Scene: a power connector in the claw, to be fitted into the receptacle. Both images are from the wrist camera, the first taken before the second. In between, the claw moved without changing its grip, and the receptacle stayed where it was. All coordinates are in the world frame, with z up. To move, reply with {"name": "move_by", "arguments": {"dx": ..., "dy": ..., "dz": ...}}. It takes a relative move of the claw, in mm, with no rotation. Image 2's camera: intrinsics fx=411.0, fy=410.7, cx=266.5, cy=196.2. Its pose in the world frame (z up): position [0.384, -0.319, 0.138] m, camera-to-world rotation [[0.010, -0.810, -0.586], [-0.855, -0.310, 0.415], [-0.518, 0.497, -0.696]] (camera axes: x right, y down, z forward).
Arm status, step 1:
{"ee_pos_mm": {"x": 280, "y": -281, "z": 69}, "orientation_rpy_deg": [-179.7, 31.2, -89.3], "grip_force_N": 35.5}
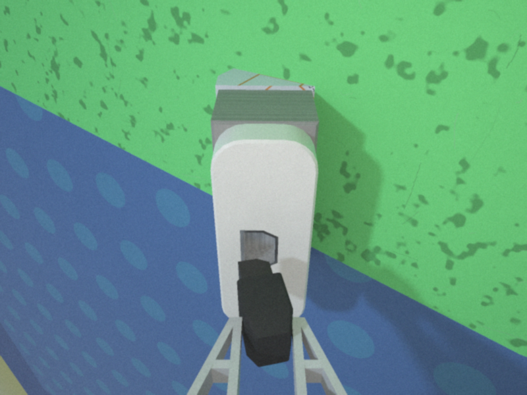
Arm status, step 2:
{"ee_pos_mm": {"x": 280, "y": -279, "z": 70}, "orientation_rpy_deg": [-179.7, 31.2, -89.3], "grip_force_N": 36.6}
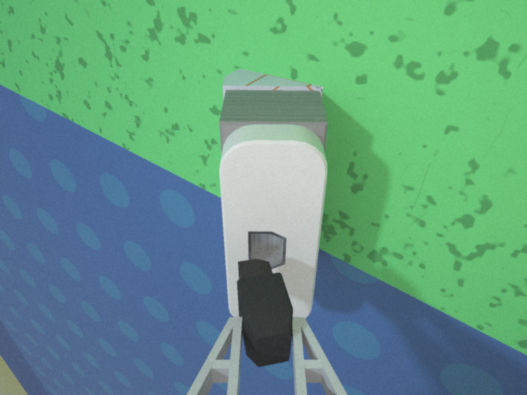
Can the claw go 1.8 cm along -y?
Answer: {"name": "move_by", "arguments": {"dx": 0, "dy": -18, "dz": 0}}
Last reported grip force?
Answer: 36.6 N
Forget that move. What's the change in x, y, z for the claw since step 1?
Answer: {"x": 0, "y": 2, "z": 1}
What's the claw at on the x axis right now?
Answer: 280 mm
